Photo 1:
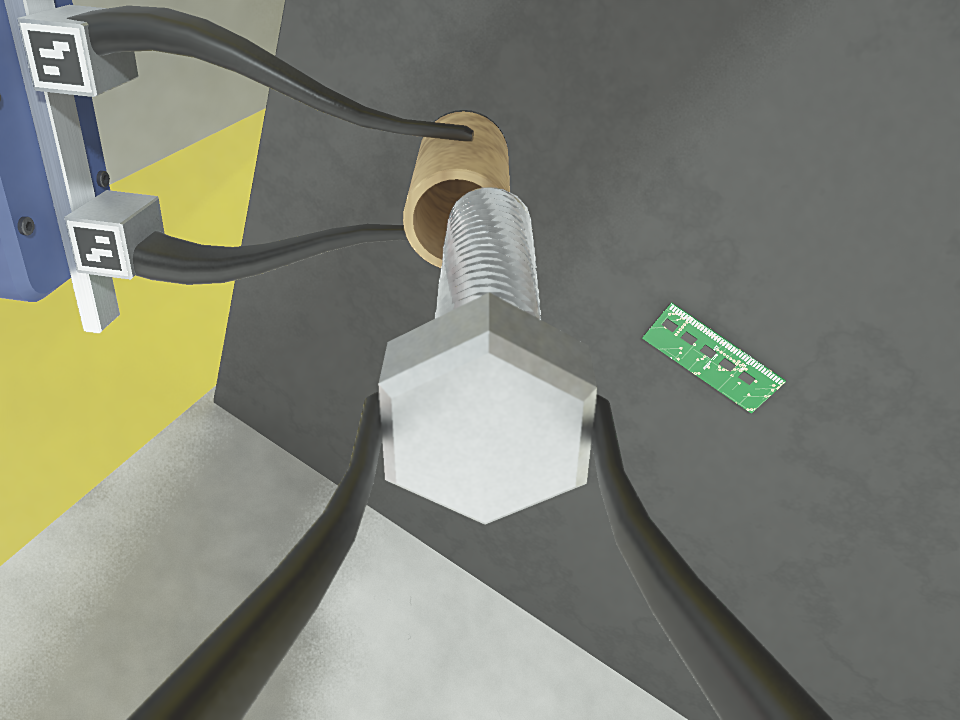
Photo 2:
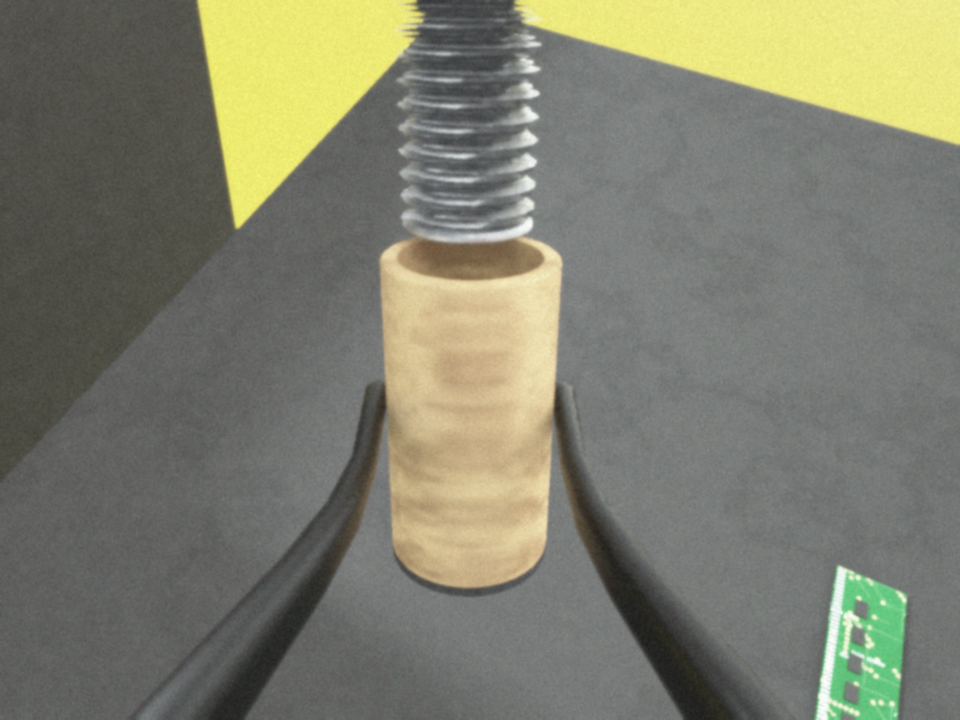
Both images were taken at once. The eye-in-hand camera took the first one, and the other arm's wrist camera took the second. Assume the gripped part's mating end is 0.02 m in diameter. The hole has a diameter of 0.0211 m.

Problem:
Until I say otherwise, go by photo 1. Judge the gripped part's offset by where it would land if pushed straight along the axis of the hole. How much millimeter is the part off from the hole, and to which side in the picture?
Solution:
7.6 mm to the right
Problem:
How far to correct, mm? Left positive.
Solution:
7.6 mm
